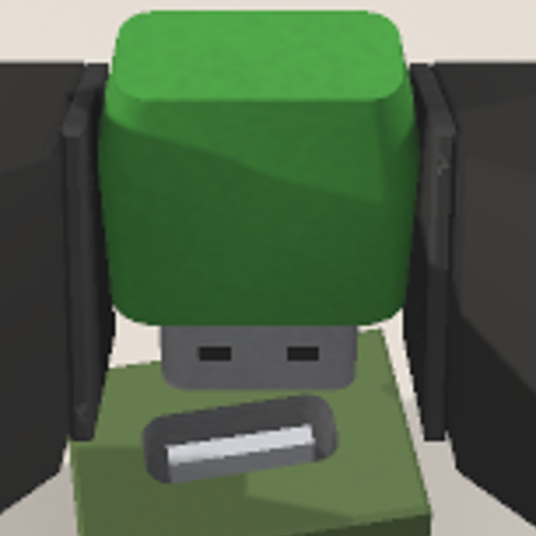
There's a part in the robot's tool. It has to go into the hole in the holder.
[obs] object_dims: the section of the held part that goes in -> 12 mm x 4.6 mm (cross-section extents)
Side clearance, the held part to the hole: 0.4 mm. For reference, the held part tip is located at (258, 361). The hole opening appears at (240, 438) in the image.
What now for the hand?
Roll the part 9.5° counterclockwise, as seen from its rear end. Shift the part 1.4 mm left. Then push it straight in.
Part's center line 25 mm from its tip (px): (258, 78)
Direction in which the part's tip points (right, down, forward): [0.00, 0.69, 0.73]
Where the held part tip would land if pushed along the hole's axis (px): (261, 433)
